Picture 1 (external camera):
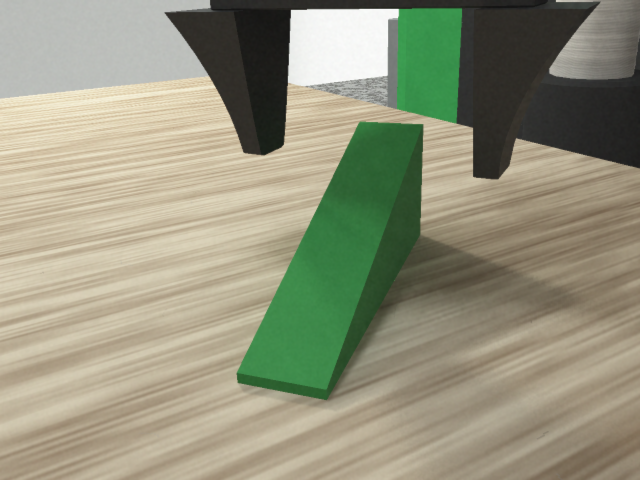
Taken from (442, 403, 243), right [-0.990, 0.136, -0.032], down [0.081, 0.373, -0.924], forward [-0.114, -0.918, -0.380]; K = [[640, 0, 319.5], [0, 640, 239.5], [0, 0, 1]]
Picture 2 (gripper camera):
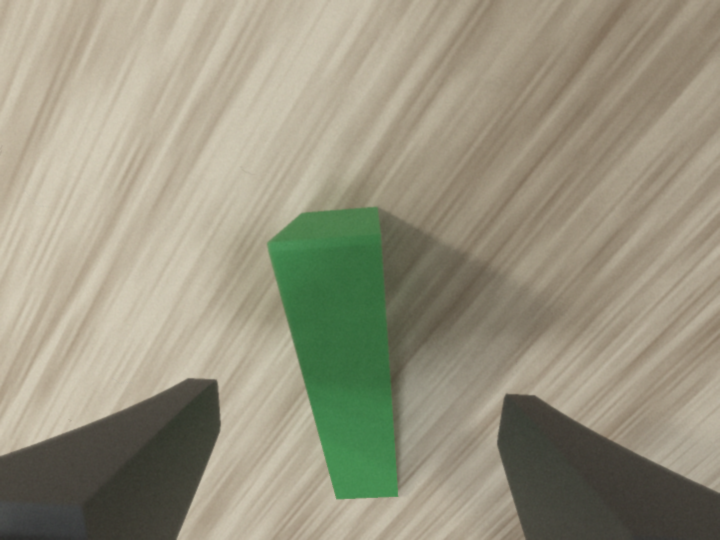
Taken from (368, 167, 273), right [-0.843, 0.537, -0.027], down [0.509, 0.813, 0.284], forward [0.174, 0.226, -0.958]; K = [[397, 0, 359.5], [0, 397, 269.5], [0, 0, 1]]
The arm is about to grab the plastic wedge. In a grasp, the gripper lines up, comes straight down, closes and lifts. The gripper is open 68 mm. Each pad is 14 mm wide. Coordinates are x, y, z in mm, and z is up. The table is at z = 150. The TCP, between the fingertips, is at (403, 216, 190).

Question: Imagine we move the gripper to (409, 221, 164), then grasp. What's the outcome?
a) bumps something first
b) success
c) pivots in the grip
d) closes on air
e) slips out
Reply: b

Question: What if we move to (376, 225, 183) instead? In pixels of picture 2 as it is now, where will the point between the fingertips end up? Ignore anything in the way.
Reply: (468, 373)

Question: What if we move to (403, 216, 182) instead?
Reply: (360, 392)
